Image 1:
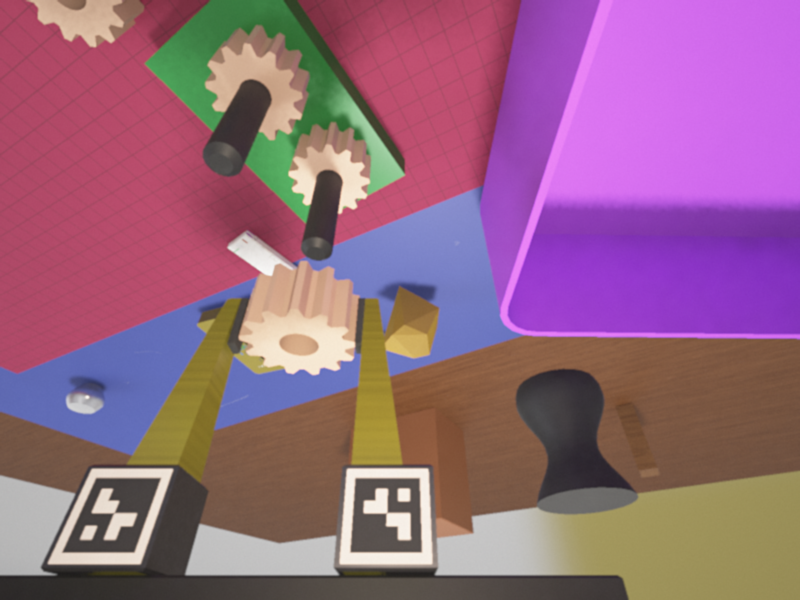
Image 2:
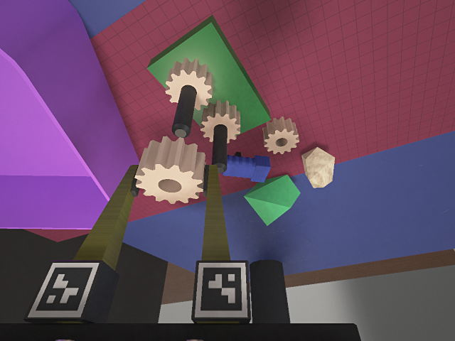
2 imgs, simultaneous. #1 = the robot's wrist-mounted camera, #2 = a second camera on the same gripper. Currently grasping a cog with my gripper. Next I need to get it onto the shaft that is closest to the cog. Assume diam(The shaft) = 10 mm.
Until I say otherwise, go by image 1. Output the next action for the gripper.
It's lined up and straight, so guide it straight on.
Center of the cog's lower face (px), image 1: (307, 298)
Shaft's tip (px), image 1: (315, 253)
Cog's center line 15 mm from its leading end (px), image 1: (299, 342)
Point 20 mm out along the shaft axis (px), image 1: (306, 303)
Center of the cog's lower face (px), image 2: (175, 159)
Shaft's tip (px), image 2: (180, 133)
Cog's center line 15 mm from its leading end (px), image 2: (170, 184)
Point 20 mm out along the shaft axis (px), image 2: (174, 161)
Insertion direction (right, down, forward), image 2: [0.00, -0.76, 0.65]
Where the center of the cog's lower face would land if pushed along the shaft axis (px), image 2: (180, 133)
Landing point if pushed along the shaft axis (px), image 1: (315, 253)

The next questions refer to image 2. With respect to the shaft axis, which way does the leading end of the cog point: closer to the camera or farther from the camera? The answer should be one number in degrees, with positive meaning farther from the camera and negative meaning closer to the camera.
-0.1
